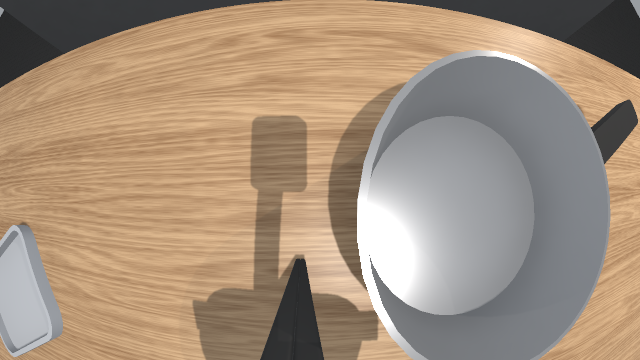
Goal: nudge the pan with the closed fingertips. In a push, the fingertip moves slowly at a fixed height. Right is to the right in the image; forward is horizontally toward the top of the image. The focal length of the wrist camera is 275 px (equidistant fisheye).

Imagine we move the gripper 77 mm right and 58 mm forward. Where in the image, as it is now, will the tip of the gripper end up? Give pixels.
(422, 166)

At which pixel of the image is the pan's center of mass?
(486, 211)

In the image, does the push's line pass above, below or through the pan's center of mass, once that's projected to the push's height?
Above it

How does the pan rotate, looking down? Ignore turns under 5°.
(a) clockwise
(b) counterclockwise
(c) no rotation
a
